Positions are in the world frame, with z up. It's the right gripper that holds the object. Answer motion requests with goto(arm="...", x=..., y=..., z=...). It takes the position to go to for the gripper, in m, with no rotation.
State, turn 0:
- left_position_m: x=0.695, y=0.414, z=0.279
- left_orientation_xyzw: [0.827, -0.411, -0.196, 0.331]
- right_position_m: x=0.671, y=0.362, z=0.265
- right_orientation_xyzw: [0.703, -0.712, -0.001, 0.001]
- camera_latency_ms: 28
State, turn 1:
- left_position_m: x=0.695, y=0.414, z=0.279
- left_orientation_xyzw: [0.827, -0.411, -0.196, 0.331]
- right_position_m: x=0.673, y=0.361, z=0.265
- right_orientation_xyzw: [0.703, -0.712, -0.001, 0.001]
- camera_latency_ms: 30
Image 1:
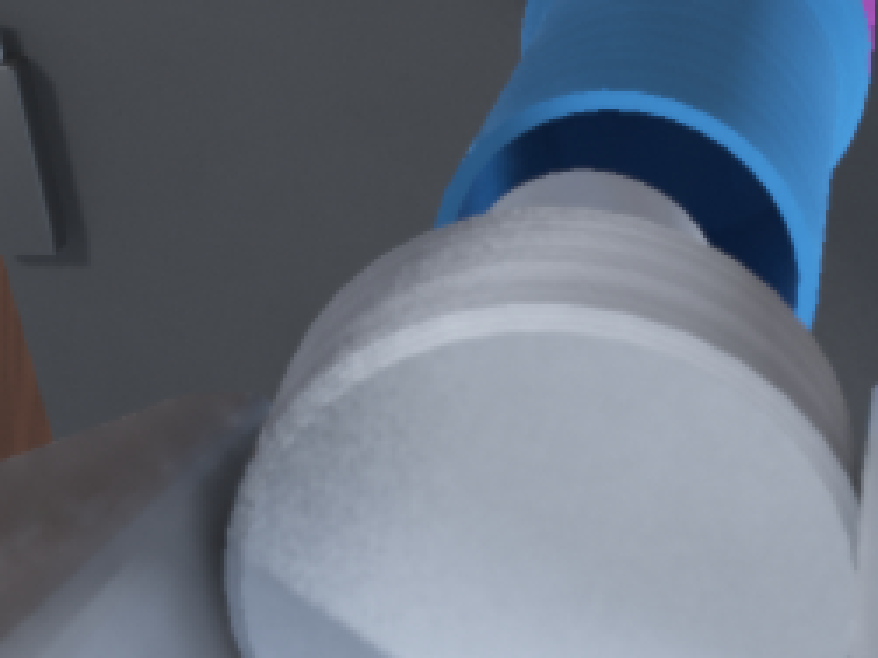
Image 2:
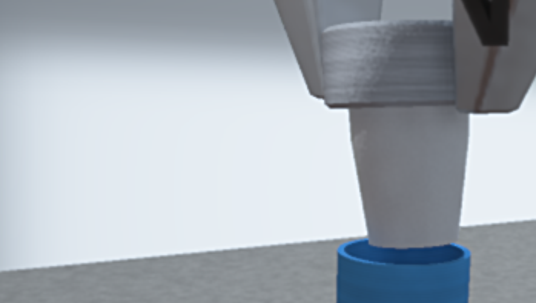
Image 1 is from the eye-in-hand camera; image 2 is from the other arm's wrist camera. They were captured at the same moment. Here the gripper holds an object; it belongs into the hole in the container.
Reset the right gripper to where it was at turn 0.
goto(arm="right", x=0.671, y=0.362, z=0.265)
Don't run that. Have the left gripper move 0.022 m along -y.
goto(arm="left", x=0.695, y=0.392, z=0.279)
